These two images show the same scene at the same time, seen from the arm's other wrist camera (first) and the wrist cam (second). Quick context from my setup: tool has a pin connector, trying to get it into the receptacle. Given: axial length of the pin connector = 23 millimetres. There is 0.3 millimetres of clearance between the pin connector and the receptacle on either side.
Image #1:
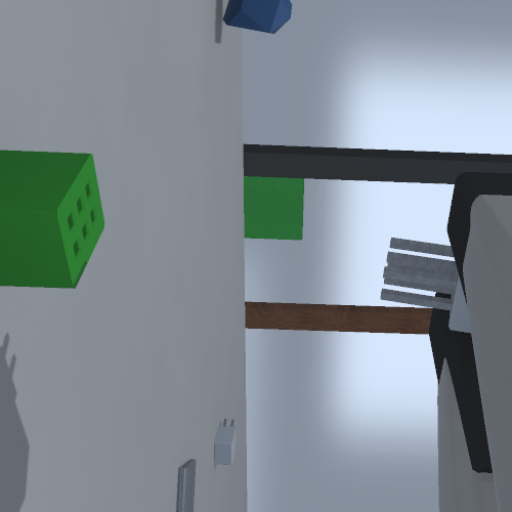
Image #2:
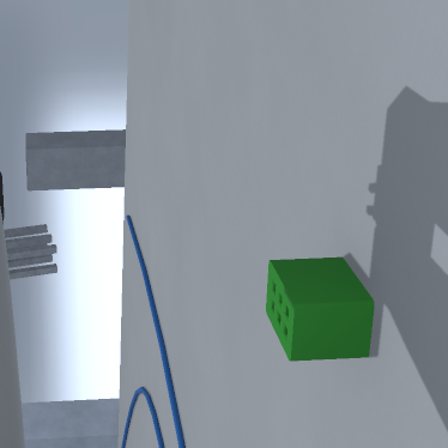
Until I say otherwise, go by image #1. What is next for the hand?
Tilt the pin connector's rear end 6° toward the top of the picture and 9° further from the camera, pivoting on its tip. Move the pin connector 5 mm toward the top of the picture and 10 mm nearer to the camera. Then slide it straight in.
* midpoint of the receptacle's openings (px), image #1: [83, 219]
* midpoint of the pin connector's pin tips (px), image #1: [385, 267]
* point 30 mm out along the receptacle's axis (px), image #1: [342, 228]
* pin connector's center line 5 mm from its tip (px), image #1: [423, 273]
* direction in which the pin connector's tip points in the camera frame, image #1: [-0.98, -0.16, 0.13]
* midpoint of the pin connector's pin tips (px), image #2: [51, 247]
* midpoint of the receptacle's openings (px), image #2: [279, 308]
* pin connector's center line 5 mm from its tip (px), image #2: [21, 251]
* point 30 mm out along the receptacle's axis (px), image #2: [94, 317]
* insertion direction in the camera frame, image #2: [1.00, -0.03, 0.04]
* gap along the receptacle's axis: 36 mm
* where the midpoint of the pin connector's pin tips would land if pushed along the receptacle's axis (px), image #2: [272, 238]
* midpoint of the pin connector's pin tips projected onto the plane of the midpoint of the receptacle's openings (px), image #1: [108, 257]
